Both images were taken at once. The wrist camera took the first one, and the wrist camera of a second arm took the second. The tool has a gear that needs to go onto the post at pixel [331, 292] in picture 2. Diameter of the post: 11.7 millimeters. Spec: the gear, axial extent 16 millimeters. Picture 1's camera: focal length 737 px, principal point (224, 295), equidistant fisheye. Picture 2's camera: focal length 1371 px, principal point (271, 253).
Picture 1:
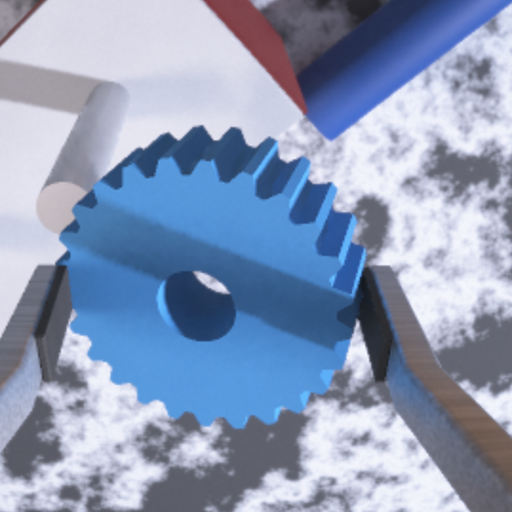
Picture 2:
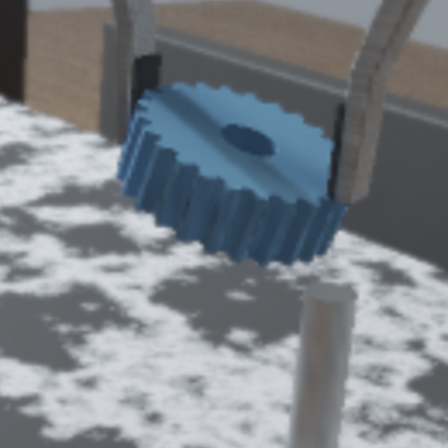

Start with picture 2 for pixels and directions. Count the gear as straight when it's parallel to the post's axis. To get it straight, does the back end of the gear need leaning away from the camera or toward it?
Away from the camera
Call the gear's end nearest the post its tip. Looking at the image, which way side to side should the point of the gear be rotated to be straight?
Right
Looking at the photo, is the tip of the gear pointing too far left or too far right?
It's pointing too far left.
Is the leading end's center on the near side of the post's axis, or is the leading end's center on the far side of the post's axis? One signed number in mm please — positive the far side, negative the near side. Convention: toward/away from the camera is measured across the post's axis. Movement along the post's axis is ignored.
18
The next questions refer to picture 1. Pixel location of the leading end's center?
(224, 261)
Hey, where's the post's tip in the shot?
(64, 209)
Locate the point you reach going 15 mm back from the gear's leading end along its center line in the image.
(198, 303)
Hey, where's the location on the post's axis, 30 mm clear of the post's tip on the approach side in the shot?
(32, 293)
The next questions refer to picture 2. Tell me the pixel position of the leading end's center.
(225, 201)
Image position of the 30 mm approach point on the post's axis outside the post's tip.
(347, 157)
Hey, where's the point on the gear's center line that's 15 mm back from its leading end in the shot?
(247, 144)
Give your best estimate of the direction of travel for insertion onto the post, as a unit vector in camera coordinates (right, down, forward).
[-0.10, 0.94, 0.33]
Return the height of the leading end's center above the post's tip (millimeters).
12 mm
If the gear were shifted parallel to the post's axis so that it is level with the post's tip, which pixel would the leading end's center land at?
(221, 251)
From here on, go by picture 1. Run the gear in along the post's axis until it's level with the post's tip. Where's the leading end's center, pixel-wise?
(223, 230)
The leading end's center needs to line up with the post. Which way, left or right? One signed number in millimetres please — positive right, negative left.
-31
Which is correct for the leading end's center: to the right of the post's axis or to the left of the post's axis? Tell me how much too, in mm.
Right, 31 mm
